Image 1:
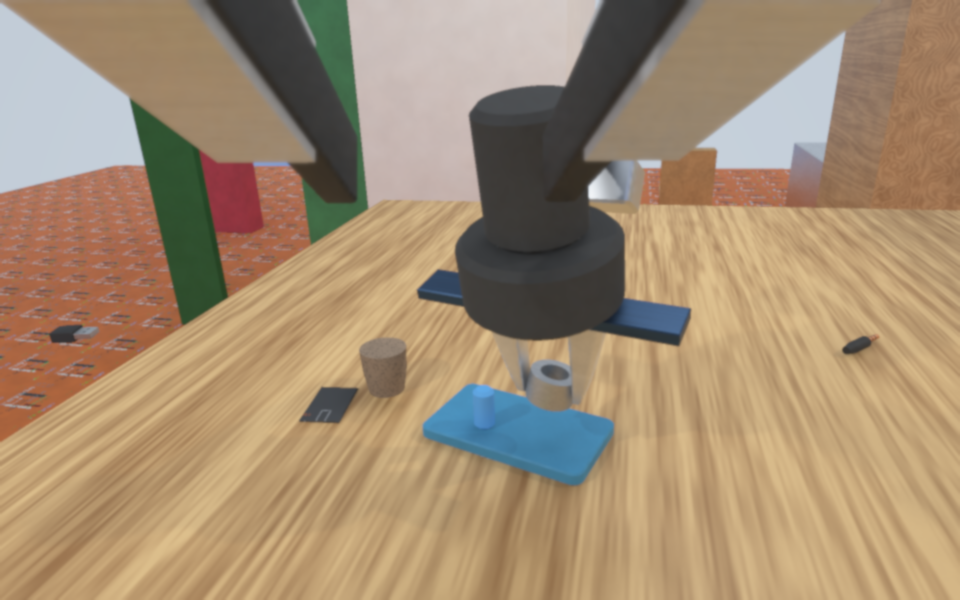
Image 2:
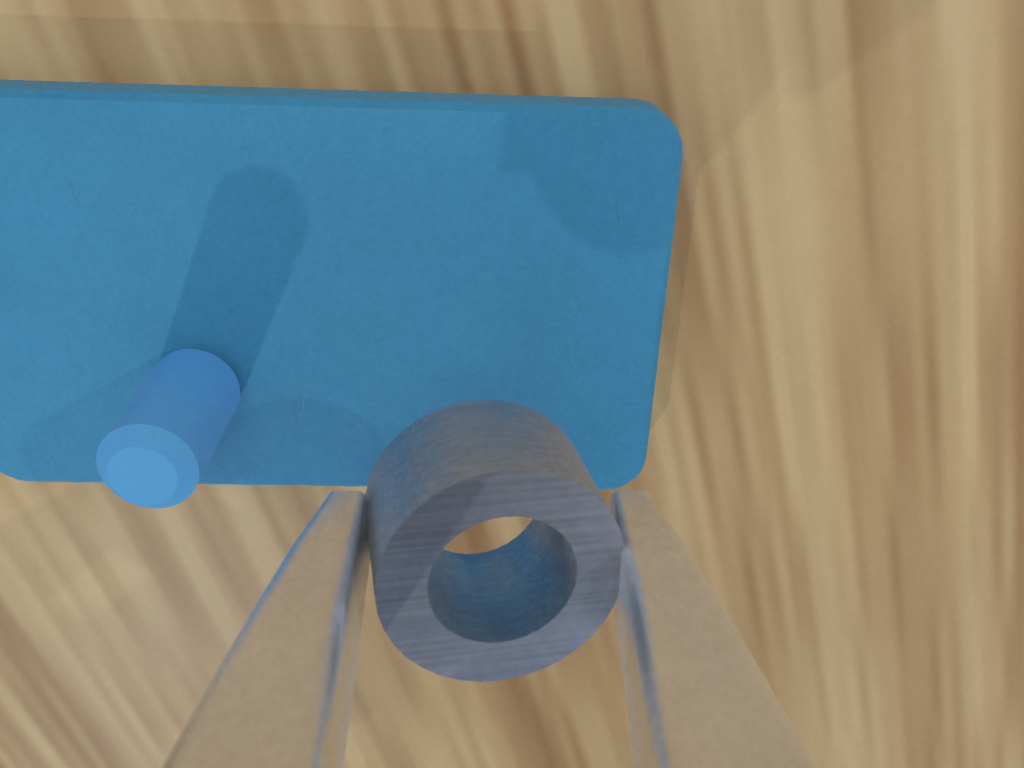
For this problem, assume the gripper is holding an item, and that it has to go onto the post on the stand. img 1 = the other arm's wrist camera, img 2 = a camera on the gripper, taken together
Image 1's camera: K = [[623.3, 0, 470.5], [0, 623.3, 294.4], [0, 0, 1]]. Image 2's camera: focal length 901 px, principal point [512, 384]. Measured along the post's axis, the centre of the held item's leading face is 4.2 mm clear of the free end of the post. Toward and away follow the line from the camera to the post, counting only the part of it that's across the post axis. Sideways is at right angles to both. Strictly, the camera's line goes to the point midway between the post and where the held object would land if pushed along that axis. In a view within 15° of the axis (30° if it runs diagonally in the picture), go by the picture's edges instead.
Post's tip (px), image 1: [483, 388]
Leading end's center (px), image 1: [548, 397]
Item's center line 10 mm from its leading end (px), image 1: [553, 380]
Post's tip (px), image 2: [142, 476]
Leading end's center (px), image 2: [476, 498]
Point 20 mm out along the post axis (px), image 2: [65, 603]
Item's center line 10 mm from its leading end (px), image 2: [494, 553]
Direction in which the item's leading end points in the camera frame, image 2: [-0.21, -0.41, 0.89]
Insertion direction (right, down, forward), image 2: [-0.02, -0.47, 0.88]
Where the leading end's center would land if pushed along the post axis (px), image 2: [476, 476]
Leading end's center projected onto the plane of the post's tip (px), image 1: [548, 405]
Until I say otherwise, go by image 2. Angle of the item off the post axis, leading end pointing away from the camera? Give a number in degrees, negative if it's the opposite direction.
7
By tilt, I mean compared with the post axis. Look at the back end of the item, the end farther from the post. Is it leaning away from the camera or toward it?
Toward it
